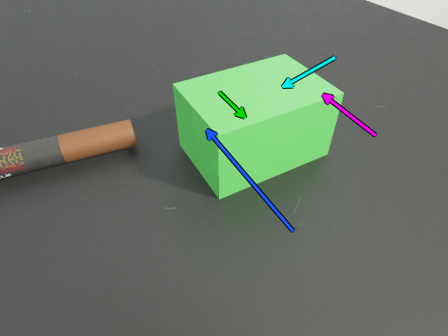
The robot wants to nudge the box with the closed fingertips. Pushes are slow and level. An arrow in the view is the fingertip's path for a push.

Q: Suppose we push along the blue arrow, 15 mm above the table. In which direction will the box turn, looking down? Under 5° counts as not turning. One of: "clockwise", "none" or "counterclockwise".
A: clockwise
